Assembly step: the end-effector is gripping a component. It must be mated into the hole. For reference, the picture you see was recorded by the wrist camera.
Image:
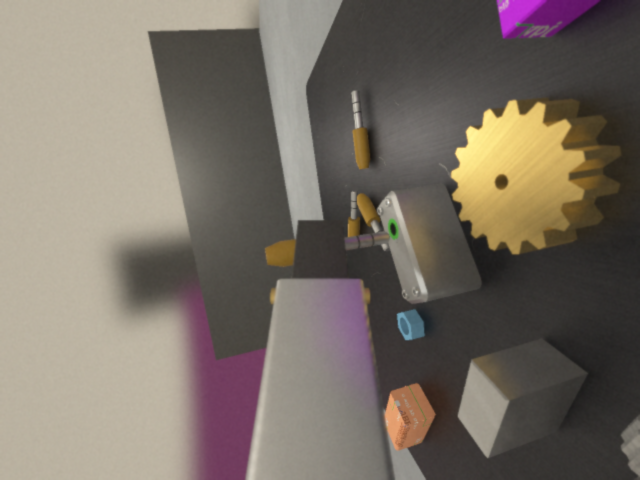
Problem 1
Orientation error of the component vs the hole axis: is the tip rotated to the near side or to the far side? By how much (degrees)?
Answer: far side, 1.5 deg

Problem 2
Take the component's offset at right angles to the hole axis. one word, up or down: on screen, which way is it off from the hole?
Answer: down

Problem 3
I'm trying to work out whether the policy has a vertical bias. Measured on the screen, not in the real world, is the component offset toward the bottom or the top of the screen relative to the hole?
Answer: Bottom

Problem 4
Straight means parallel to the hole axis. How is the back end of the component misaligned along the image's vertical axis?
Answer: Tilted up

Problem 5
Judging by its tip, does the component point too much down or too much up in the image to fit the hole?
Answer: down

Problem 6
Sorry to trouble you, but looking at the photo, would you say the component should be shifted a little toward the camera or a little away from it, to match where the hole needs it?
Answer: away
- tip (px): x=387, y=237
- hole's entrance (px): x=393, y=229
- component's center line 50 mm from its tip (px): x=291, y=252
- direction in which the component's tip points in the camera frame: [0.97, -0.15, 0.22]
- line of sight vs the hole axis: 63.9 deg
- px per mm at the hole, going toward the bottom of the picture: 1.9
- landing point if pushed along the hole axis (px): x=397, y=235
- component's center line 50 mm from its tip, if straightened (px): x=292, y=255
